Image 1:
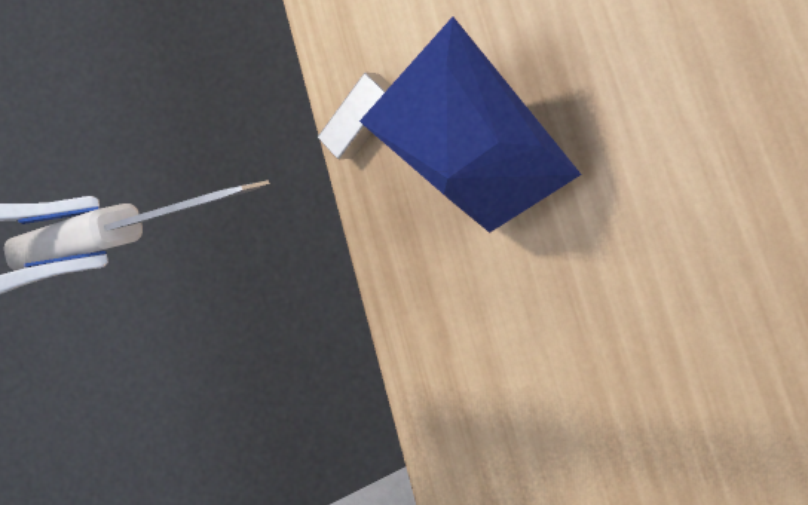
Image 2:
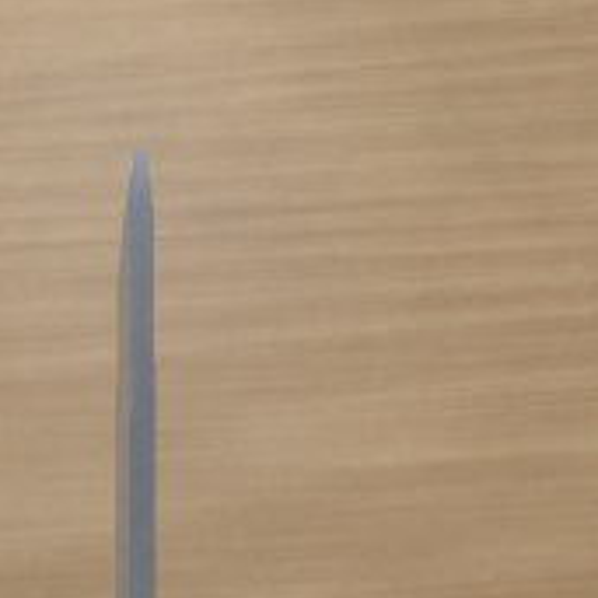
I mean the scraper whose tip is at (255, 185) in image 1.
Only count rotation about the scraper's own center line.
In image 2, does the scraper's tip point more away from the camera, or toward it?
away

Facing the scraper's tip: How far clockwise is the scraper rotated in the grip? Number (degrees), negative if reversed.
-6
